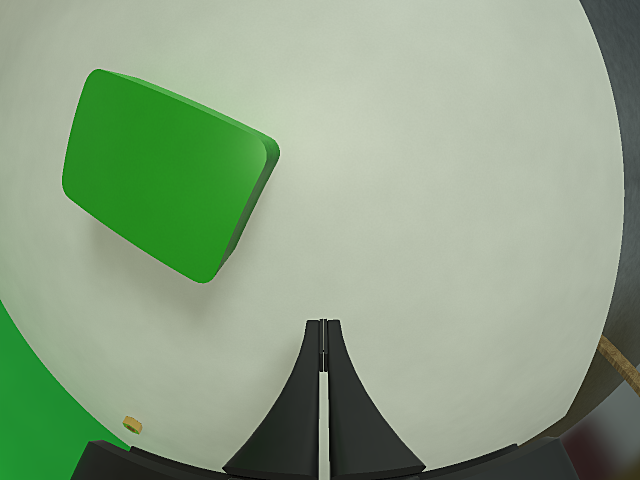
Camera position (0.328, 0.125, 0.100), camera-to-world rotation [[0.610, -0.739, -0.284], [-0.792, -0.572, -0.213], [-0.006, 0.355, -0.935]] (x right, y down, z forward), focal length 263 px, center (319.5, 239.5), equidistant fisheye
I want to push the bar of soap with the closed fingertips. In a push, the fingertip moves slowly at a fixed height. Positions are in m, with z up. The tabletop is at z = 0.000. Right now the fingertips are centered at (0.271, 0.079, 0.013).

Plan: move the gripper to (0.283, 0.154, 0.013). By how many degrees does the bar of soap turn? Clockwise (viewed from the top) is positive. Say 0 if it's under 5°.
0
